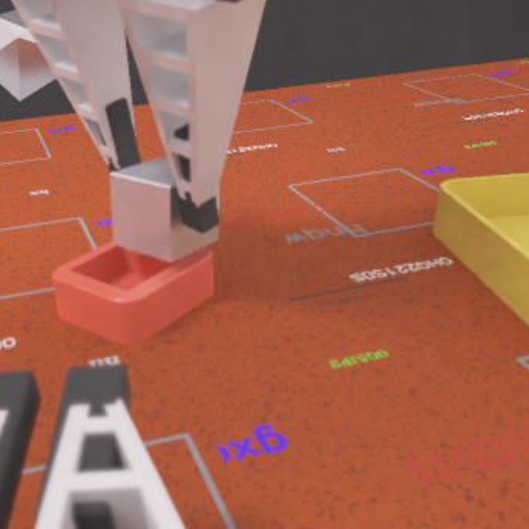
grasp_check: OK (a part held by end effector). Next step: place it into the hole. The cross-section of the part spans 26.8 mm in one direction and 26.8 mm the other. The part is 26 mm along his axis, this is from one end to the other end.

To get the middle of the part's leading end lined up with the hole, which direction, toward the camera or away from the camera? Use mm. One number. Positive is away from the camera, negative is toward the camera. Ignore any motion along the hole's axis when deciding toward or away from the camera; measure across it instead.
-9.8
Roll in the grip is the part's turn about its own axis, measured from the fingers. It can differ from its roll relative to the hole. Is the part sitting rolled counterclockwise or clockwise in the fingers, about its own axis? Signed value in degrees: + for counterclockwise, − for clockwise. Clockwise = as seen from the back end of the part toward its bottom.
+12
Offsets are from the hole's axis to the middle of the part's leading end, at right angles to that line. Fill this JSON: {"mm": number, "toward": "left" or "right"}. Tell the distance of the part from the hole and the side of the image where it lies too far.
{"mm": 15.0, "toward": "right"}
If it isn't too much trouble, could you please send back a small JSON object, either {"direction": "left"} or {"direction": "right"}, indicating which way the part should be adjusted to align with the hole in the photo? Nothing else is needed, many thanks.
{"direction": "left"}
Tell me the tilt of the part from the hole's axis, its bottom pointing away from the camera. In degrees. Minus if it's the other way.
-3
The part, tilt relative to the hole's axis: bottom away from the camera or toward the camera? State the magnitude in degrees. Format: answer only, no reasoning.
toward, 3 degrees
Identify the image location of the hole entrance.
[125, 265]
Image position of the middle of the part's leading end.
[165, 243]
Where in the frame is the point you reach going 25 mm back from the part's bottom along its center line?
[165, 174]
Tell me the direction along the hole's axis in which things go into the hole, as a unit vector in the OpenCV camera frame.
[0.05, 0.85, 0.53]
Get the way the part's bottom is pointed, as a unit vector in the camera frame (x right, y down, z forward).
[0.01, 0.87, 0.48]
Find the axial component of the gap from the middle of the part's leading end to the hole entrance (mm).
2.8 mm
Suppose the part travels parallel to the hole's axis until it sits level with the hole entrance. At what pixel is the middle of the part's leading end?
[166, 250]
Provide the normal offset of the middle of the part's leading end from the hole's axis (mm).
17.9 mm
